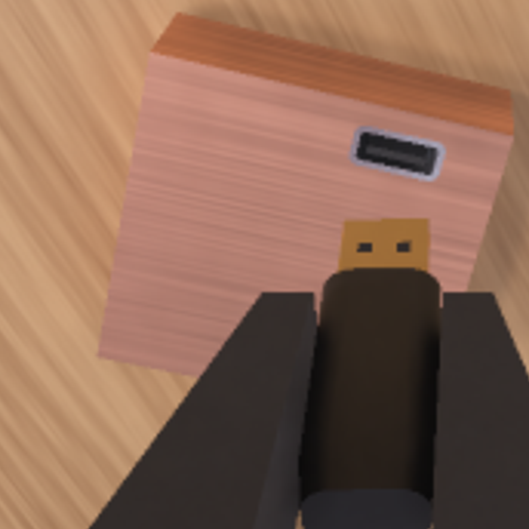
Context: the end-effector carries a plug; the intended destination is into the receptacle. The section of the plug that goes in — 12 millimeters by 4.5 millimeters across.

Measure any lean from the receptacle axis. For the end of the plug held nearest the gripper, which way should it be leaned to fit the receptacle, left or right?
left
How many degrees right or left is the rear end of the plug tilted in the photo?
2.2° right.
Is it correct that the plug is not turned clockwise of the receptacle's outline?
Yes
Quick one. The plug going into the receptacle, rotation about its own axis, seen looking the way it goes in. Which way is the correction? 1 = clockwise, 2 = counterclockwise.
1
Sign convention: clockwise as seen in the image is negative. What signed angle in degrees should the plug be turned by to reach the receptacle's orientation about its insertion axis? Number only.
-14.4
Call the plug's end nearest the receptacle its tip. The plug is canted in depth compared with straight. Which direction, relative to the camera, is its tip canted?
Toward the camera
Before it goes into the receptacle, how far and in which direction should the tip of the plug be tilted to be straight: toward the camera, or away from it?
8.6° away from the camera
